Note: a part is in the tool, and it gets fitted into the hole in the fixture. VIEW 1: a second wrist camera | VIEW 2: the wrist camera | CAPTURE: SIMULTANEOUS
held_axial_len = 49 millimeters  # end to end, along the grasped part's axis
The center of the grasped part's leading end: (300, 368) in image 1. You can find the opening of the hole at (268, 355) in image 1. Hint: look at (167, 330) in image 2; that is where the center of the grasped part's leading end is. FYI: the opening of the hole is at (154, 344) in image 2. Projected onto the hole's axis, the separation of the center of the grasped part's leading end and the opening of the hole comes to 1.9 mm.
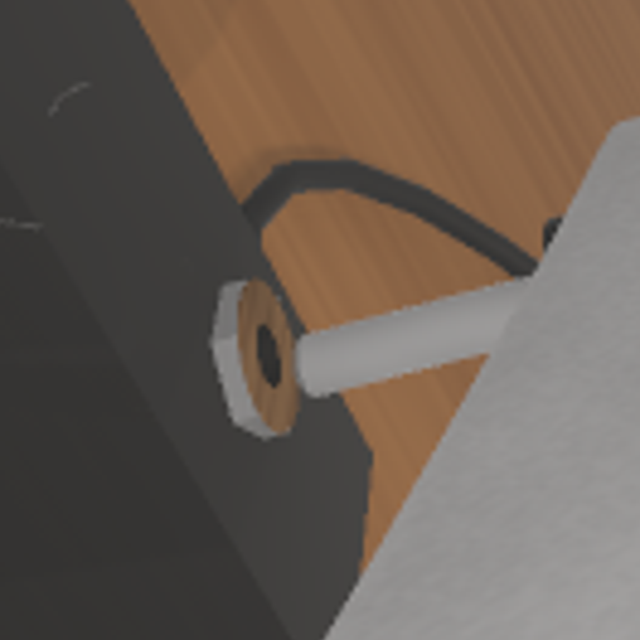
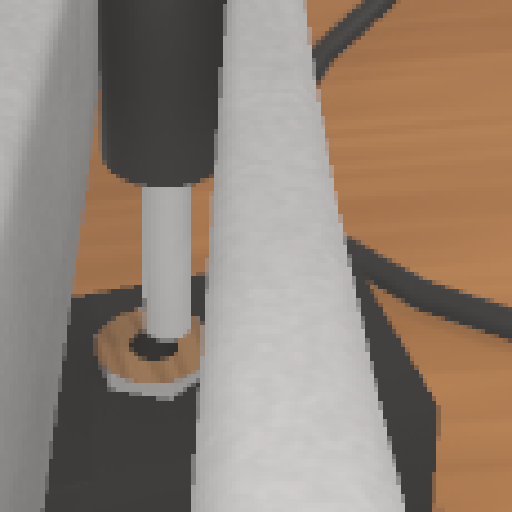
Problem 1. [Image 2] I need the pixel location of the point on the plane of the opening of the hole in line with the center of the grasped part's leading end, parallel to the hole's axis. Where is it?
(168, 349)
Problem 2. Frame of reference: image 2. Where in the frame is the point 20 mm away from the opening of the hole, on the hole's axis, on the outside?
(151, 145)
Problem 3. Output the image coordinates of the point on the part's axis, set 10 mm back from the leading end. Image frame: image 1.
(448, 329)
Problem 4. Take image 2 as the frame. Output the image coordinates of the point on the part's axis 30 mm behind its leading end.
(165, 19)
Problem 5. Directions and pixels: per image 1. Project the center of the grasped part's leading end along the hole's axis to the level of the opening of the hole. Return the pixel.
(272, 376)
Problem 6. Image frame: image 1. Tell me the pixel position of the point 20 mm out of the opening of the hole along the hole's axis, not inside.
(564, 277)
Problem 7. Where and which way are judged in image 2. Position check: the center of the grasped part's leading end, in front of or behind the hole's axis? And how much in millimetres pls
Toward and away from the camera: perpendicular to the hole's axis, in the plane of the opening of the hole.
in front, 0.6 mm
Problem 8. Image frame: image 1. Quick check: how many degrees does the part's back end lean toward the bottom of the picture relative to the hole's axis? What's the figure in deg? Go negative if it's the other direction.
0
